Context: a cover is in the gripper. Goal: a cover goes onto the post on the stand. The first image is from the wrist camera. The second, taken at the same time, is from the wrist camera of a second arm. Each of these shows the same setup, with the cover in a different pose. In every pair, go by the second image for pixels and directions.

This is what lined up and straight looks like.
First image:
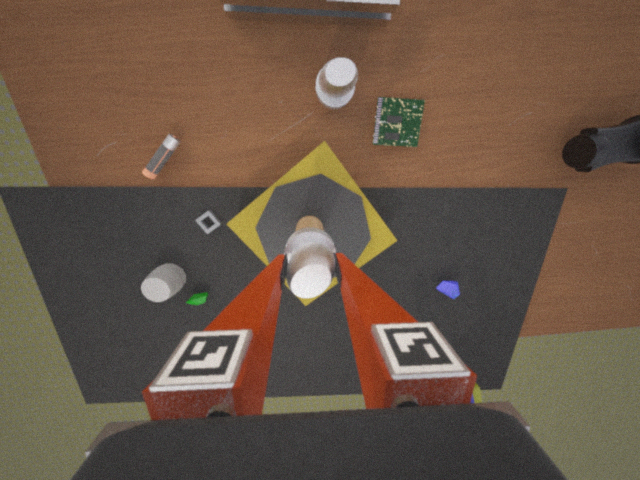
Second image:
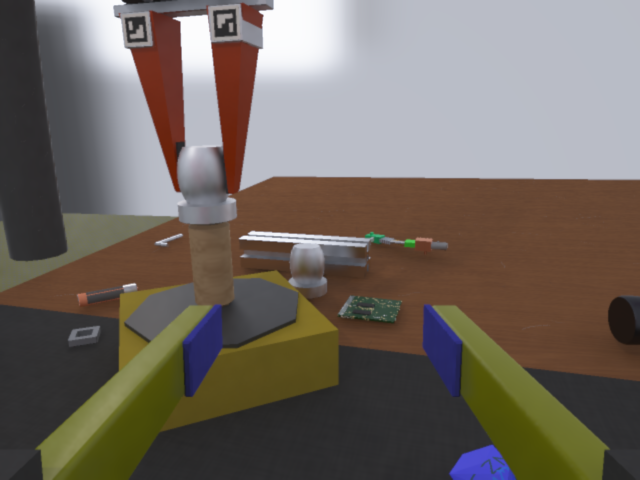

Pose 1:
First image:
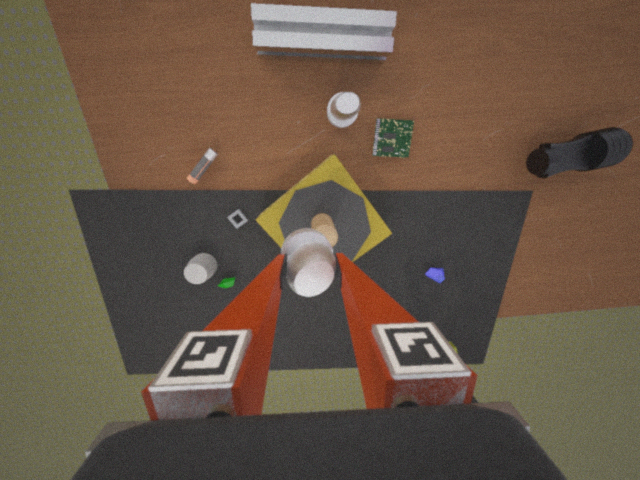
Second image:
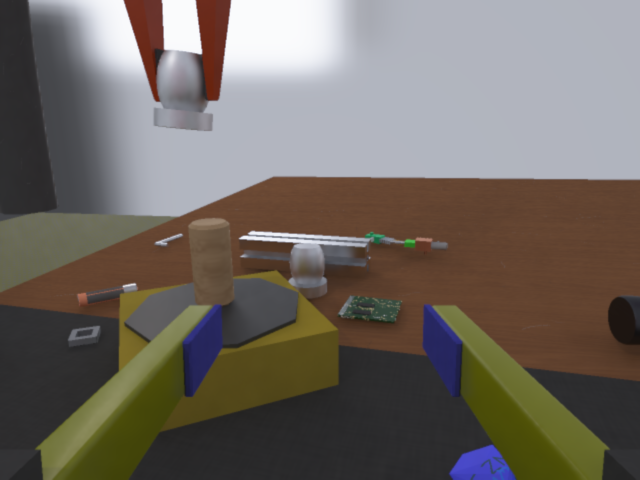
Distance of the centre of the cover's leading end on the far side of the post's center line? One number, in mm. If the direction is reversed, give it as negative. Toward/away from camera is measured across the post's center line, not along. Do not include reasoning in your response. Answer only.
16

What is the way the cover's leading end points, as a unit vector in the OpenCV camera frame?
[-0.10, 0.97, 0.24]

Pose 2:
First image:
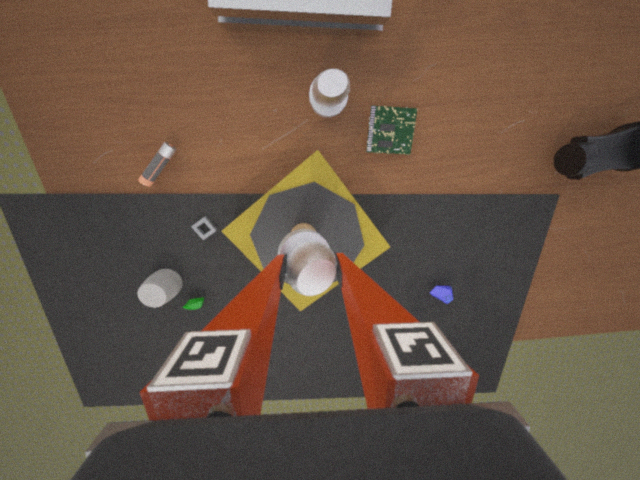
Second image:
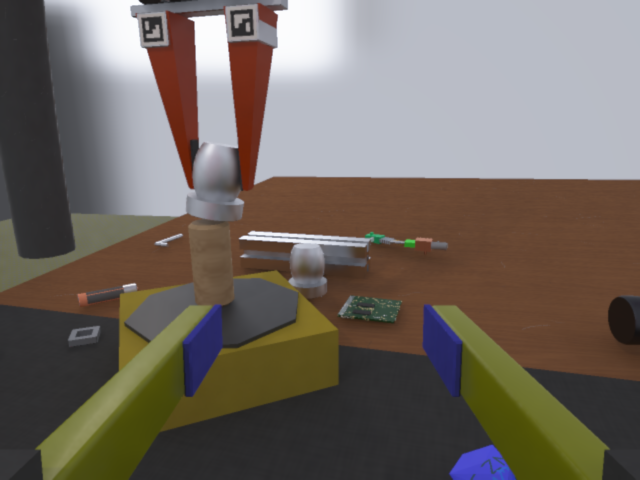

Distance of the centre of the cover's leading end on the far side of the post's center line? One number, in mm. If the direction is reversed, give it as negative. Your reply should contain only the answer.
5

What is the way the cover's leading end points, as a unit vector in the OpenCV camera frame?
[-0.19, 0.95, 0.23]

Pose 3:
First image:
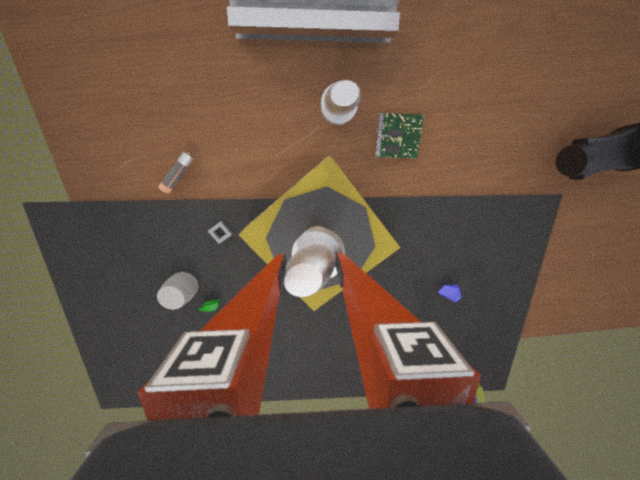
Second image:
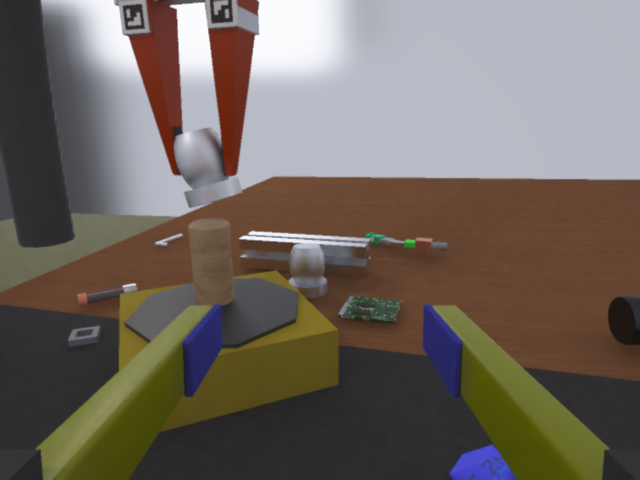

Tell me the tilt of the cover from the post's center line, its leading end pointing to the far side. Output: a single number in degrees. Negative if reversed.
-7

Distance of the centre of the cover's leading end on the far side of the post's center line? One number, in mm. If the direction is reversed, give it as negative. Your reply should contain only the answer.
9

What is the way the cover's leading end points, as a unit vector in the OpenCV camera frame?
[0.27, 0.95, 0.18]

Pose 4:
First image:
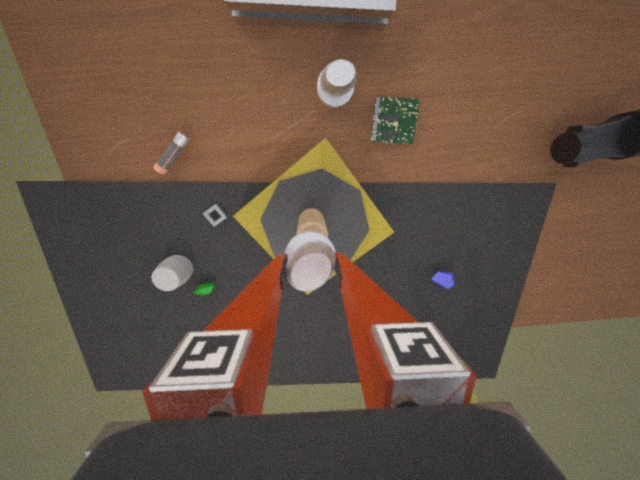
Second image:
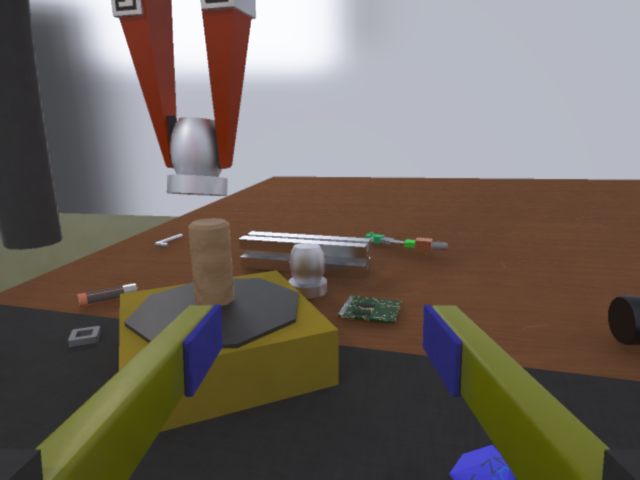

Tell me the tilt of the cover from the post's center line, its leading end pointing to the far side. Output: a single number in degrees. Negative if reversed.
-10

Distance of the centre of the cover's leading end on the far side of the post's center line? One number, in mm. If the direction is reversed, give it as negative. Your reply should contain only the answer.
-5

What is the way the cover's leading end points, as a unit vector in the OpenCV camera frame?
[-0.04, 1.00, 0.06]
